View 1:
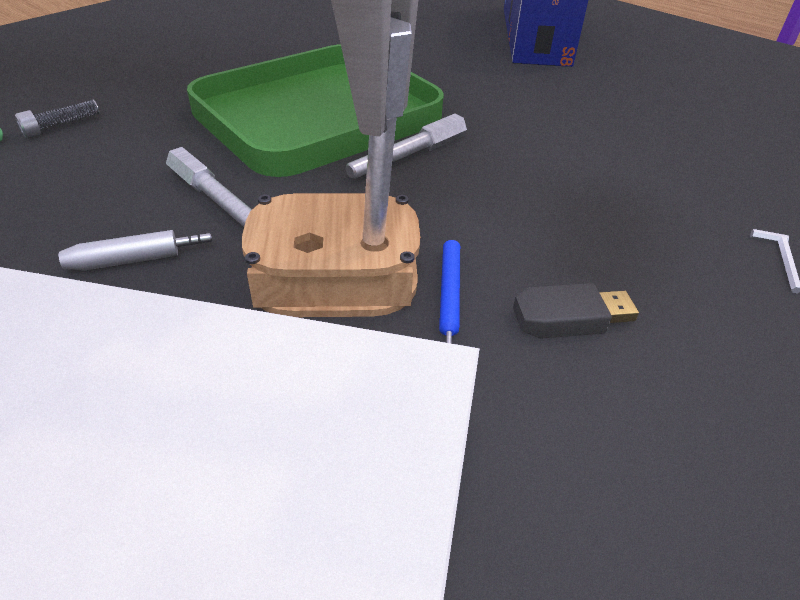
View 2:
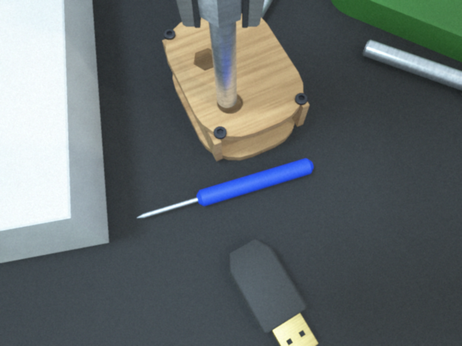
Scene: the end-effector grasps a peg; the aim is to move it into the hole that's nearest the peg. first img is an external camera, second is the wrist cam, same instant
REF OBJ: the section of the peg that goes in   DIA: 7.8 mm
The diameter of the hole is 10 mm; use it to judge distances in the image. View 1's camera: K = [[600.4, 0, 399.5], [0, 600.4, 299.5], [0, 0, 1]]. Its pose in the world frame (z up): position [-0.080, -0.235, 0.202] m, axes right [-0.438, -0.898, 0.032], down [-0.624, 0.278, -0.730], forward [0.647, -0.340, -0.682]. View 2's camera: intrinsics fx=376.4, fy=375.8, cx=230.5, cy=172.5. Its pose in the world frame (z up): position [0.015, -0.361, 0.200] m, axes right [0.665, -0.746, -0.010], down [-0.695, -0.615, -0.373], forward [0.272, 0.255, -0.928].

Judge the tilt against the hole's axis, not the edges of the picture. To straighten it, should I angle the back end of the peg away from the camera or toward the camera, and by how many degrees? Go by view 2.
Away from the camera, 4 degrees
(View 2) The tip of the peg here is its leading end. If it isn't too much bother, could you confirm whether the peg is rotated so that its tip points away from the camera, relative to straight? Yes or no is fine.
Yes
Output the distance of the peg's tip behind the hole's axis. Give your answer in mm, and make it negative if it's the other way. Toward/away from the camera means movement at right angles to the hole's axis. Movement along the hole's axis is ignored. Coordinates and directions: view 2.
+0.1
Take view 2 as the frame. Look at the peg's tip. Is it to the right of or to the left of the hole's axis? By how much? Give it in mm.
left, 1.1 mm
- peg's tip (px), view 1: [373, 240]
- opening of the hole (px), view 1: [374, 242]
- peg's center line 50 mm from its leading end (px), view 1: [384, 109]
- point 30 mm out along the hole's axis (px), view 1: [374, 168]
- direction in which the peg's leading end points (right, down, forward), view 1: [-0.09, 0.70, 0.71]
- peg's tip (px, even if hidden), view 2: [227, 99]
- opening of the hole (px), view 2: [230, 102]
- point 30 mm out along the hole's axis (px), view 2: [228, 52]
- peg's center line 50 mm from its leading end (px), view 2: [221, 8]
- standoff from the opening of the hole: 1.8 mm
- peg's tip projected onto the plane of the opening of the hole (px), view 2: [227, 102]
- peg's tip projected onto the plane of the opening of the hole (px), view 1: [373, 244]
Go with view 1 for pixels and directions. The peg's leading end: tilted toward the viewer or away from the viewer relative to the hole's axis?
away
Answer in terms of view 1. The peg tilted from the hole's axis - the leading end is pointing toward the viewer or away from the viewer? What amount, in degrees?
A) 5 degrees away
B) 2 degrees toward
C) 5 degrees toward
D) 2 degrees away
D
